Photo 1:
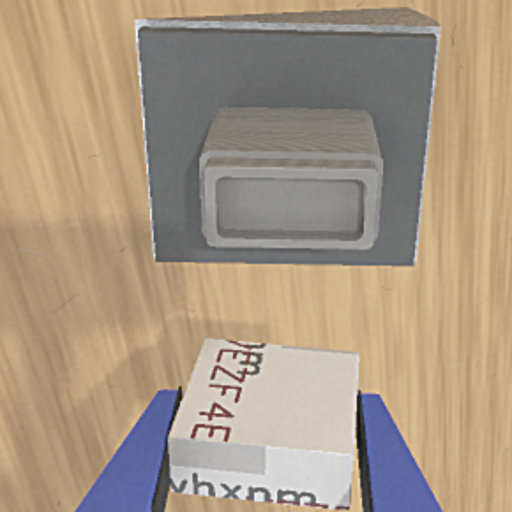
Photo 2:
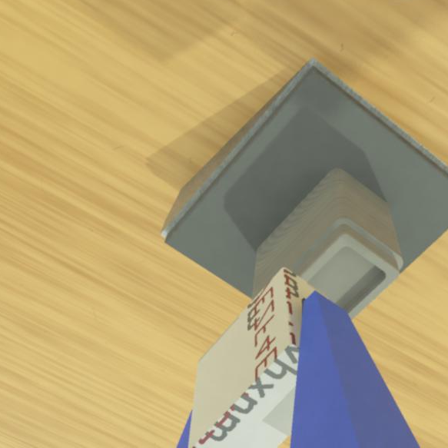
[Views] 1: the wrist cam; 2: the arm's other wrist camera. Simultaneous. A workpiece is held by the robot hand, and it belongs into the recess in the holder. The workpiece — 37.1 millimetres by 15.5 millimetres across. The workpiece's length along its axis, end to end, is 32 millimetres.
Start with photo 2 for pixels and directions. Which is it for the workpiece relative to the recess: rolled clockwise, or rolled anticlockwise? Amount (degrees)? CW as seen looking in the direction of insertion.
Clockwise, 0.3°
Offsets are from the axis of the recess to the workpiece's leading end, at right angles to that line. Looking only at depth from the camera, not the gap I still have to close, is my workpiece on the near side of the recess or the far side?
It's on the near side.
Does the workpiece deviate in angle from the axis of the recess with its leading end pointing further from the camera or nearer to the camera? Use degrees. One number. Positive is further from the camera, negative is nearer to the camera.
+4.6
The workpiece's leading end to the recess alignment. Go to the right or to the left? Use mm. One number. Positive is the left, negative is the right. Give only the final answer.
-18.9
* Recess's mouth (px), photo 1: [290, 209]
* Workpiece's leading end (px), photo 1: [280, 370]
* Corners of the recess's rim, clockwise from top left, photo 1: [214, 176], [366, 179], [362, 241], [217, 238]
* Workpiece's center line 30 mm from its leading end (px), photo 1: [260, 468]
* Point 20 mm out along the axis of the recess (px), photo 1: [289, 247]
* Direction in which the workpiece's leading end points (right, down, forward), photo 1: [0.10, -0.42, 0.90]
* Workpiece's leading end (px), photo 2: [262, 329]
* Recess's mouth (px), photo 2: [326, 299]
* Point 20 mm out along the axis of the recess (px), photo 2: [329, 341]
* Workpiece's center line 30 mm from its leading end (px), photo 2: [264, 411]
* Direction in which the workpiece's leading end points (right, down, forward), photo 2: [-0.08, -0.35, 0.93]
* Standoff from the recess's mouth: 35.0 mm
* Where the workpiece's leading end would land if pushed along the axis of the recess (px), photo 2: [267, 255]
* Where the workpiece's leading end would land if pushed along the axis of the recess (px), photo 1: [284, 288]
